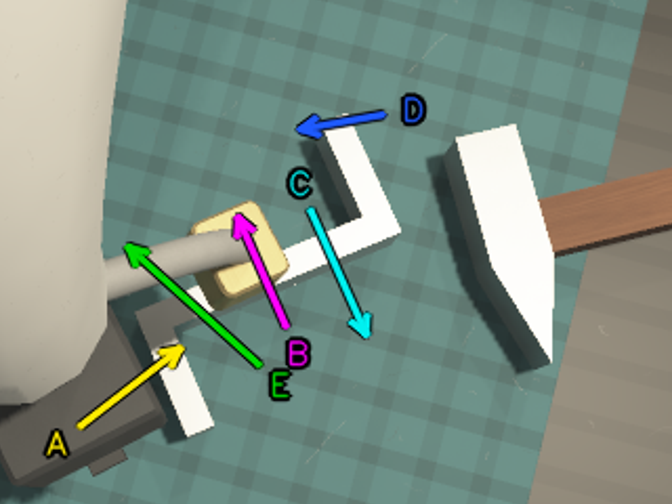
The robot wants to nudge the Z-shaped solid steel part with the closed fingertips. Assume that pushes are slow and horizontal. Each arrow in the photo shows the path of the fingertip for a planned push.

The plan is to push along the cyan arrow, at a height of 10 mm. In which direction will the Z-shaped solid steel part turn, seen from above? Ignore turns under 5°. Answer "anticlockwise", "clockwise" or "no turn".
clockwise
